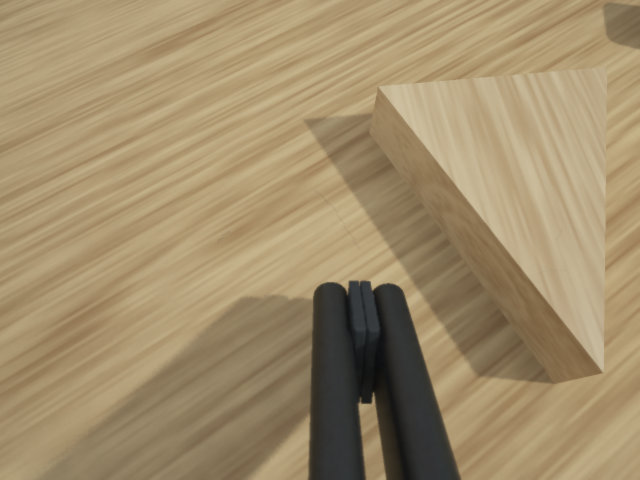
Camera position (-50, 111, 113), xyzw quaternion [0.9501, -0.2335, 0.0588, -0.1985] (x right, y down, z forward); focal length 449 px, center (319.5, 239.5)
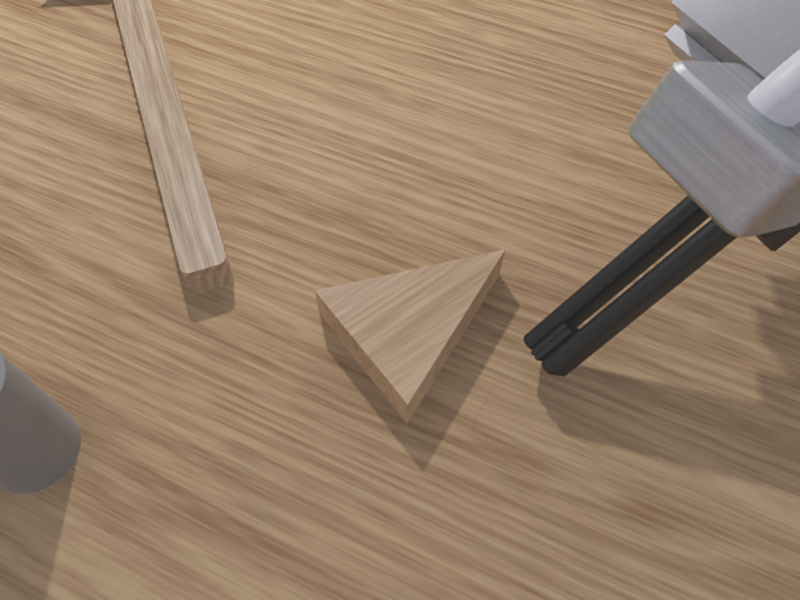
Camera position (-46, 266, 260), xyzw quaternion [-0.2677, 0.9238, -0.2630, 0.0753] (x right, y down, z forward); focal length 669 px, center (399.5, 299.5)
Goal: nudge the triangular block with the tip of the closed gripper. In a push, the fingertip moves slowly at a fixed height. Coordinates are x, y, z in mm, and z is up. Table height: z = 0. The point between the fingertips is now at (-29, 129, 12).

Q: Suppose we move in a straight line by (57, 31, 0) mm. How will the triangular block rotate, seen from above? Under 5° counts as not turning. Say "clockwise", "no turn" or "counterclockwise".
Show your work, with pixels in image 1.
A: The push goes from (356, 315) to (479, 127).
In image 1, it goes mostly up.
The center of mass is at (508, 177).
The push's line passes left of the center of mass.
Pushing up, left of the center of mass, turns it clockwise.
Answer: clockwise
